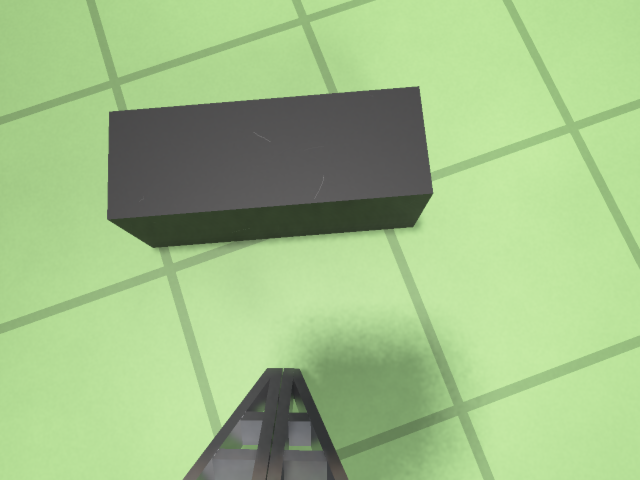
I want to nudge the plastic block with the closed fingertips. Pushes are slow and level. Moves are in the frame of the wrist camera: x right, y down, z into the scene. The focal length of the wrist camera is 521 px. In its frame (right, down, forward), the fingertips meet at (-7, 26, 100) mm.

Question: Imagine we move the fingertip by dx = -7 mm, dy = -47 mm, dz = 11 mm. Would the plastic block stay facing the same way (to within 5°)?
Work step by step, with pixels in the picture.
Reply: The push goes from (283, 377) to (255, 142).
In the picture, it goes mostly up.
The center of mass is at (274, 174). Projected to the push's height, it's at (275, 179).
The push's line passes left of the center of mass.
Pushing up, left of the center of mass, turns it clockwise.
Answer: No.
